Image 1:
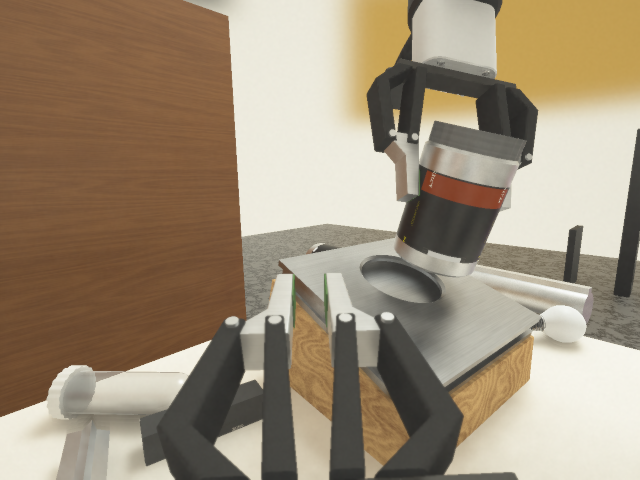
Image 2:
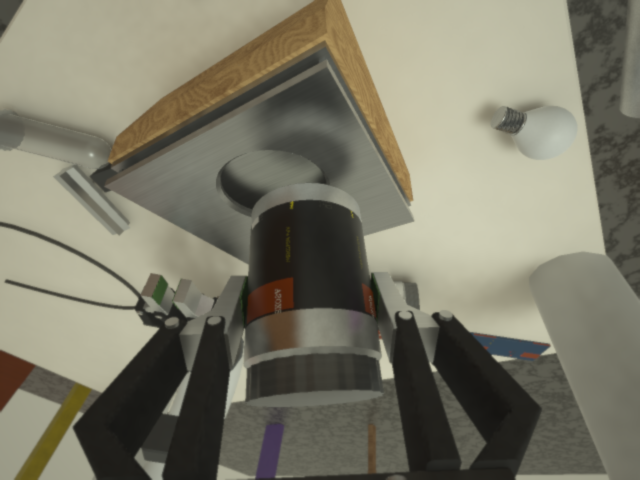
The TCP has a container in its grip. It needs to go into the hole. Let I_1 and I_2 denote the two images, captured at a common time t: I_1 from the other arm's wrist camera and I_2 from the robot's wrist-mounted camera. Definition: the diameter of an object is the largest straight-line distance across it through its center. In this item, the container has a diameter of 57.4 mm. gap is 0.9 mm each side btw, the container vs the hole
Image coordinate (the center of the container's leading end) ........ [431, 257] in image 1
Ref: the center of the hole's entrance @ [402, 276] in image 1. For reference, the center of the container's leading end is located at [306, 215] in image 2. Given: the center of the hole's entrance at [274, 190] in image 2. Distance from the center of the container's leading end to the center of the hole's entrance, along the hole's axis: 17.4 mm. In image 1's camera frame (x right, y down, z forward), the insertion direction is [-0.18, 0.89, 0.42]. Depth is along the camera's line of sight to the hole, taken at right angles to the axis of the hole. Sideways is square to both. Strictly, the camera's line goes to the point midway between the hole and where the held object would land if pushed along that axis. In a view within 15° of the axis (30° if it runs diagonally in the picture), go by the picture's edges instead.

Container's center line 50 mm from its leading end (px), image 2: [310, 304]
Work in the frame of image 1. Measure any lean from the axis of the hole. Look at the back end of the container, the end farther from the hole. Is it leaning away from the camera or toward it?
Away
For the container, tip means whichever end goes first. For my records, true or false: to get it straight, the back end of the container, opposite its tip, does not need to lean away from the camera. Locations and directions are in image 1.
True
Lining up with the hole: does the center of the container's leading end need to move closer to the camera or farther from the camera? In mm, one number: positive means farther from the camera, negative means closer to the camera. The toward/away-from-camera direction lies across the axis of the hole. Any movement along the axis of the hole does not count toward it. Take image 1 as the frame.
-9
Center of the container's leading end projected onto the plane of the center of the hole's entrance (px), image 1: [423, 278]
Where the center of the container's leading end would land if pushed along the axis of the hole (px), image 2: [305, 189]
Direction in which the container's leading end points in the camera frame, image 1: [-0.20, 0.90, 0.38]
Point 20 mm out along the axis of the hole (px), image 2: [273, 220]
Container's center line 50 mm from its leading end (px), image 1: [456, 191]
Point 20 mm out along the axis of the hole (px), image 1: [410, 252]
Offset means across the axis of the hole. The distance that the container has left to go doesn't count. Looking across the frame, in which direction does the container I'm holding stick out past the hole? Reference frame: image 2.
To the right.
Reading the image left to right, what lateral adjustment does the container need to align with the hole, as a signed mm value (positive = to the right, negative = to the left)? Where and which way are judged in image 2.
-17 mm
